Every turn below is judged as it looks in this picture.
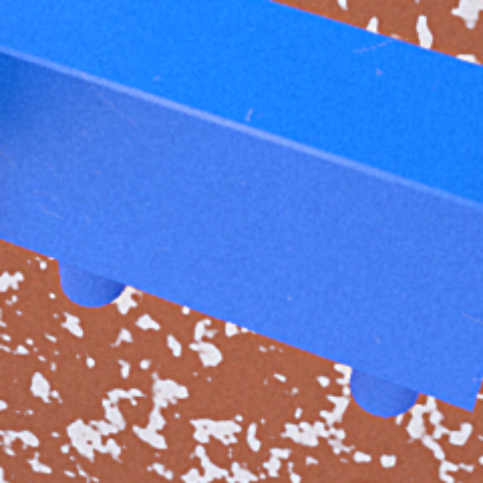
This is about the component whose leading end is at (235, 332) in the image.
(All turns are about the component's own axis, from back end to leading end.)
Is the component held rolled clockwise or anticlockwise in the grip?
clockwise

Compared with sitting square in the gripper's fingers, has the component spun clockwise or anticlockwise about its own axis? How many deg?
19 degrees clockwise
